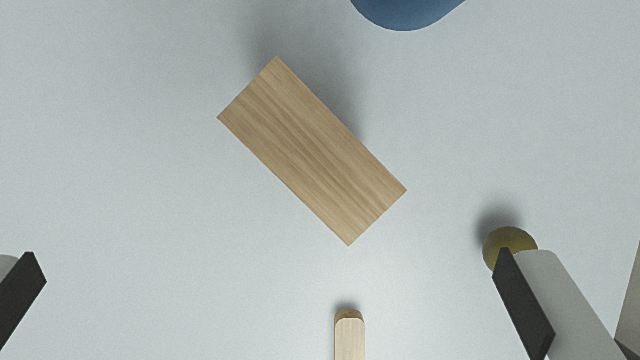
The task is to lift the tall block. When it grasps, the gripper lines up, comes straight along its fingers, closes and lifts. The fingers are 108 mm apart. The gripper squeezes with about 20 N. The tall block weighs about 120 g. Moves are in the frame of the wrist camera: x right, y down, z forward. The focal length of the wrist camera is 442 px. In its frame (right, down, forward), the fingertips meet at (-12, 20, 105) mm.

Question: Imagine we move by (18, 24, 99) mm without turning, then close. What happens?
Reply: The fingers miss it, and close on air.
